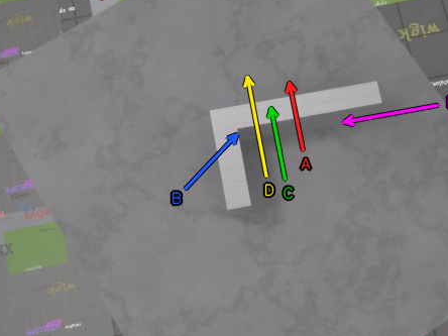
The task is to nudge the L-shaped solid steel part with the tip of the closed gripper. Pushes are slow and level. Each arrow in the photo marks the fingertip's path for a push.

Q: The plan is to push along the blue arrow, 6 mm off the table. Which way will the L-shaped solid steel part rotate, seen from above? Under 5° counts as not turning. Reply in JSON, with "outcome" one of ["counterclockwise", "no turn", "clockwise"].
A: {"outcome": "clockwise"}
